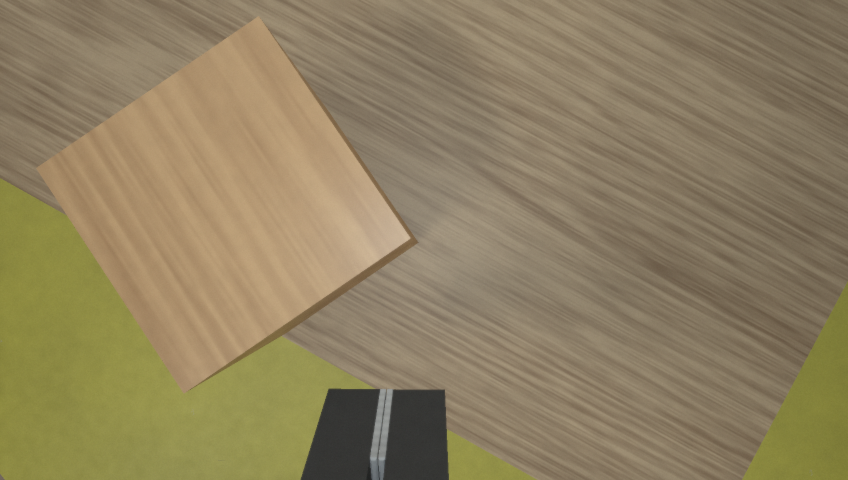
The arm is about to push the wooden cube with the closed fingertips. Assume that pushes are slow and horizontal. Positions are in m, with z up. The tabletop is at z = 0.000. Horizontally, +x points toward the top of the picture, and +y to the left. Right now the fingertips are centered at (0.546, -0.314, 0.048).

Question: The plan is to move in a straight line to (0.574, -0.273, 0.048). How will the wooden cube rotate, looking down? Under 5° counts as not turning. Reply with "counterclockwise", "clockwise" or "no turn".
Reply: clockwise

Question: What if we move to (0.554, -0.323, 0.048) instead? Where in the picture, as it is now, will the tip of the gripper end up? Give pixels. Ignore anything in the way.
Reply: (422, 386)
